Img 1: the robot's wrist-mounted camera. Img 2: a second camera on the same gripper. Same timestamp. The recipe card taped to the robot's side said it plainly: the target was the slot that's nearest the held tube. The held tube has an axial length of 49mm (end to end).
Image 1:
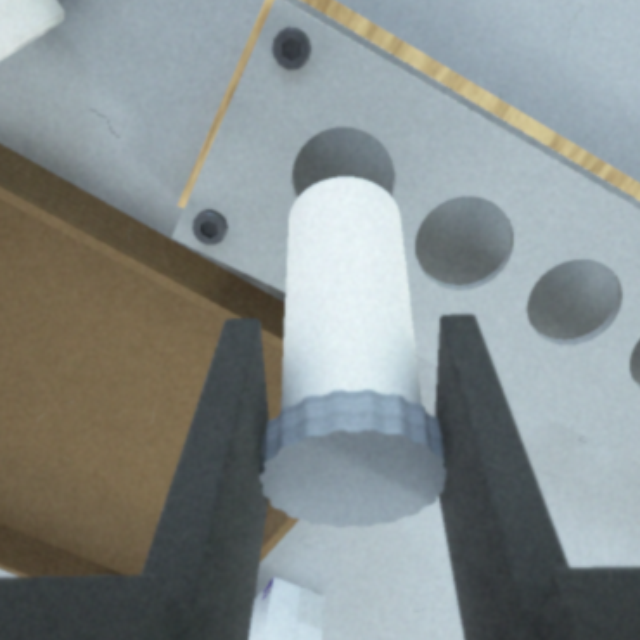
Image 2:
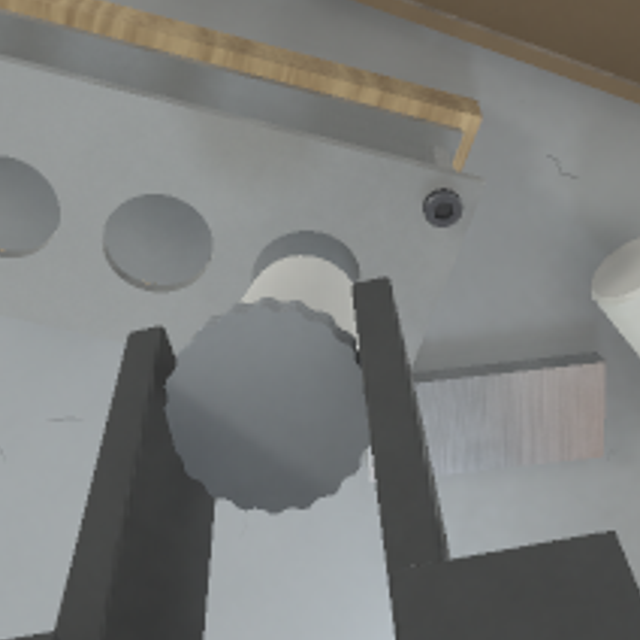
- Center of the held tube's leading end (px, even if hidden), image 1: [344, 220]
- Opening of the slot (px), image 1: [343, 180]
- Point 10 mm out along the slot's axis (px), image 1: [343, 196]
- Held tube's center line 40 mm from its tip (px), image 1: [351, 423]
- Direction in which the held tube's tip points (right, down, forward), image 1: [-0.02, -0.77, 0.64]
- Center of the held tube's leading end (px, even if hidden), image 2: [303, 311]
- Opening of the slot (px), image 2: [306, 279]
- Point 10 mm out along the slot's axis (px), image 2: [307, 311]
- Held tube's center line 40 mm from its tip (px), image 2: [276, 388]
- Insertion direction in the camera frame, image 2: [0.00, -0.49, 0.87]
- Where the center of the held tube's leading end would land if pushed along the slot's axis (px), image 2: [301, 266]
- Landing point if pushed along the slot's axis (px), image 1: [344, 194]
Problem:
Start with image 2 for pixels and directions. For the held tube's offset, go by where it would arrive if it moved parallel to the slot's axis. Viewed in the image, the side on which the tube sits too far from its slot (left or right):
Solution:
Left
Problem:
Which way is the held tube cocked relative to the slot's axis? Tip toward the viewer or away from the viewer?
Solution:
Away
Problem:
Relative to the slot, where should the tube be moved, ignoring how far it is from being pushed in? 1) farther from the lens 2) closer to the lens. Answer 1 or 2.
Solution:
1
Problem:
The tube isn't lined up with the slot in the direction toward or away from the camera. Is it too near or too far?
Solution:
Too near
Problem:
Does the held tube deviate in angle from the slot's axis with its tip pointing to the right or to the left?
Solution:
Right
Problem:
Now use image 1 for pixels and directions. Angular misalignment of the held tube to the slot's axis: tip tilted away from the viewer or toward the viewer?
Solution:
Toward
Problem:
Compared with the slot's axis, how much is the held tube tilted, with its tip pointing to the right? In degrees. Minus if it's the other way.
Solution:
-1
